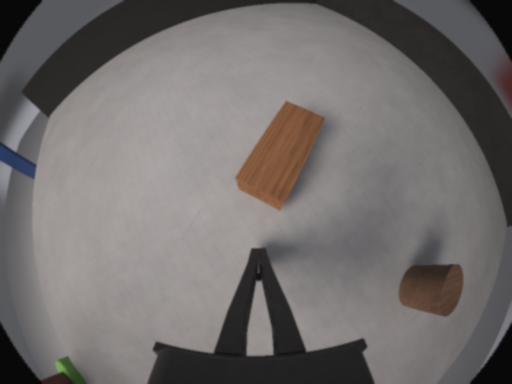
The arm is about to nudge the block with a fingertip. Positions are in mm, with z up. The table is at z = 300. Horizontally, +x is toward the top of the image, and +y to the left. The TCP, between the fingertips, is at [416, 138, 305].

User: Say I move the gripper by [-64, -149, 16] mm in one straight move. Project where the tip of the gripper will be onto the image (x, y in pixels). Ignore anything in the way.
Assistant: [413, 303]

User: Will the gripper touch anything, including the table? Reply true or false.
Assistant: true
